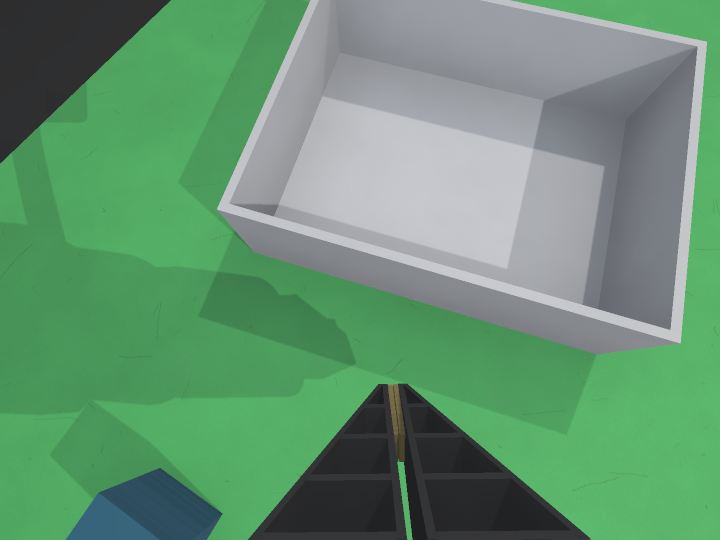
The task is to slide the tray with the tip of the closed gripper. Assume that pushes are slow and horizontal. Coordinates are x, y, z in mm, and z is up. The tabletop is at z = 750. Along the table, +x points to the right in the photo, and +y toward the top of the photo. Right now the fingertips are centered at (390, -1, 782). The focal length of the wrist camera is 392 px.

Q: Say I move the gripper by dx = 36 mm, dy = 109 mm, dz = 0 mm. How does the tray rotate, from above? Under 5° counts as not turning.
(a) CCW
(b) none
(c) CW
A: b

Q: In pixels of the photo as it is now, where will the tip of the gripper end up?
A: (459, 166)

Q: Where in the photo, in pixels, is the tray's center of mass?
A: (457, 165)

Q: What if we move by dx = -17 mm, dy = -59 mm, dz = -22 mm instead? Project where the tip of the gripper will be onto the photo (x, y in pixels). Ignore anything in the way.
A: (353, 537)
